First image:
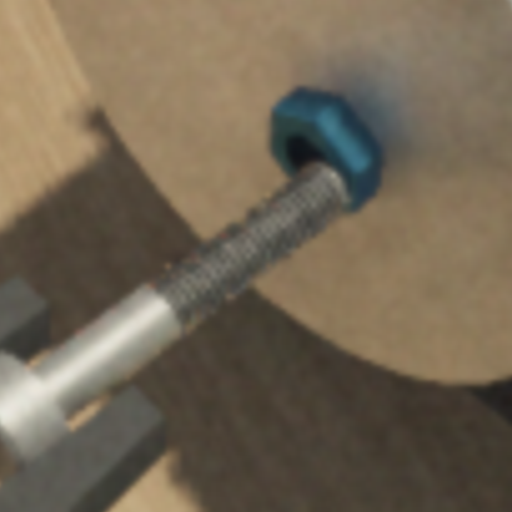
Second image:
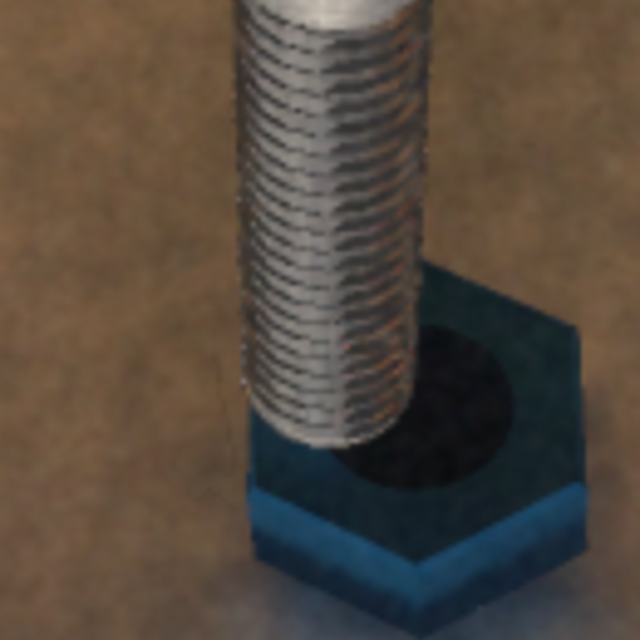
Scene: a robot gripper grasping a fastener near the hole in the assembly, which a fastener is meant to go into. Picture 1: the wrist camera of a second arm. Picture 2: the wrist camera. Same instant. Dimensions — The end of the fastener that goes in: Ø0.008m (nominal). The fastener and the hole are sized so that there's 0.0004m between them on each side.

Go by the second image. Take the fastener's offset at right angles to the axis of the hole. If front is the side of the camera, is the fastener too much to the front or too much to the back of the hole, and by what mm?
Too much to the back, 1.6 mm.
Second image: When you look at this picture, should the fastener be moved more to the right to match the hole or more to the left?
right
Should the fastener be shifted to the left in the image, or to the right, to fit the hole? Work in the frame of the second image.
It should be shifted to the right.
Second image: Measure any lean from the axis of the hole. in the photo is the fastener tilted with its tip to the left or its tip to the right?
left
